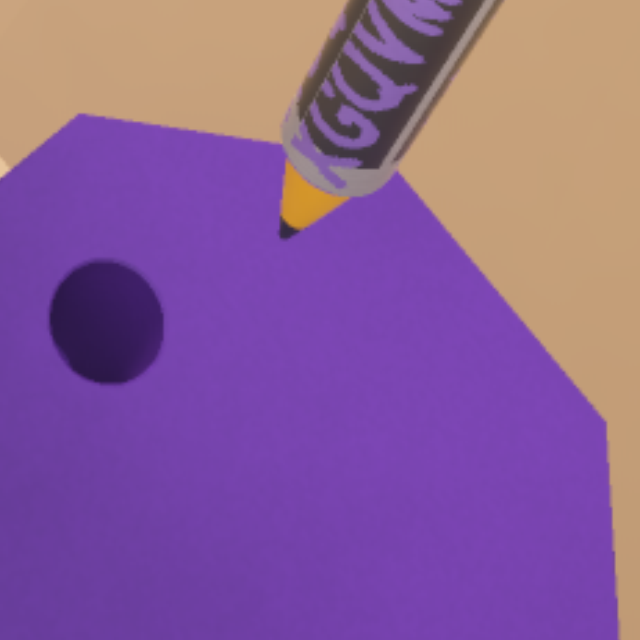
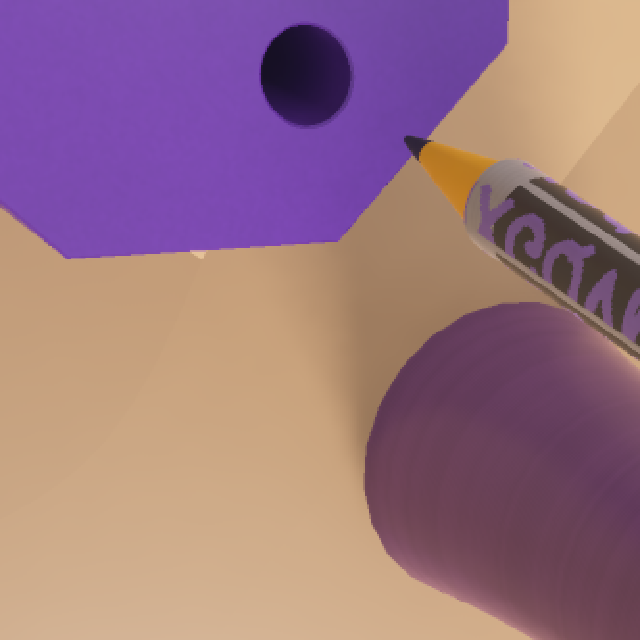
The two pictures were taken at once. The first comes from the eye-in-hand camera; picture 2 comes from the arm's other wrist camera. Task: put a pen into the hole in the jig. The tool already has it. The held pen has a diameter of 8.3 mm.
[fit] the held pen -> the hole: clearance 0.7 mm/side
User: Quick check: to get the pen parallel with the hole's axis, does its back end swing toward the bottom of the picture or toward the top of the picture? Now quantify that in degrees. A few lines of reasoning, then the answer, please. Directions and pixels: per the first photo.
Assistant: Leading end at (284, 234)
30 mm back along its center line: (413, 17)
If it were straight, that would be at (477, 103)
The difference has a component of 81.1 px toward the top of the picture
At about 15.42 px/mm, that's 81.1 / 15.42 = 5.3 mm
Its back end leans asin(5.3 / 30) = 10° that way, so its leading end points toward the bottom of the picture
Final answer: 10 degrees down
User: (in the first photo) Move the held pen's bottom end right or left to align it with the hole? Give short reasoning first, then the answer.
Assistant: Leading end at (284, 234), hole at (108, 321)
Gap along the axis ≈ 27.3 mm
Pushed straight in, it lands at (150, 326)
Its miss has a component of 41.7 px right
Scale that way ≈ 11.78 px/mm
Offset = 41.7 / 11.78 = 3.5 mm
Final answer: left
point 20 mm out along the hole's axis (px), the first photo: (200, 255)
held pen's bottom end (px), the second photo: (407, 139)
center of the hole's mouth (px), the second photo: (307, 76)
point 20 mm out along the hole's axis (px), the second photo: (403, 120)
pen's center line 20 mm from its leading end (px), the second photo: (547, 235)
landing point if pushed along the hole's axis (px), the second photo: (274, 76)
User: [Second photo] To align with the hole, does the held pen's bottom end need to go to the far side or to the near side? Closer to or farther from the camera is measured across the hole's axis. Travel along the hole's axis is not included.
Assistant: far side
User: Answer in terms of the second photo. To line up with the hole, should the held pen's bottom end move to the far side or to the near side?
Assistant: far side
